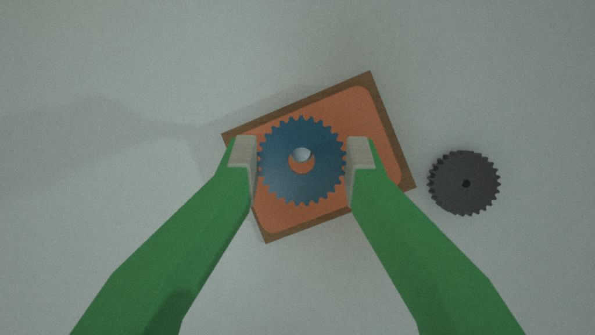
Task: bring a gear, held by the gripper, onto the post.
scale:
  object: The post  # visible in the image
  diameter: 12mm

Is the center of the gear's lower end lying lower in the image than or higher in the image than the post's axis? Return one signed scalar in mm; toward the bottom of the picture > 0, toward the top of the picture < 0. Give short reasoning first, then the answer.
Leading end at [301, 160], post at [300, 151]
Gap along the axis ≈ 11.4 mm
Pushed straight on, it lands at [303, 159]
Its miss has a component of 8.2 px toward the bottom of the picture
Scale that way ≈ 1.99 px/mm
Offset = 8.2 / 1.99 = 4.1 mm
Answer: 4.1
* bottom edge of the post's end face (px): [300, 161]
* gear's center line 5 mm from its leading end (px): [301, 160]
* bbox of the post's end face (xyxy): [290, 141, 310, 161]
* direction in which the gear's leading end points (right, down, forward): [0.01, -0.05, 1.00]
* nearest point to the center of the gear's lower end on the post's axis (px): [298, 151]
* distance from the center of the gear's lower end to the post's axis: 4.5 mm
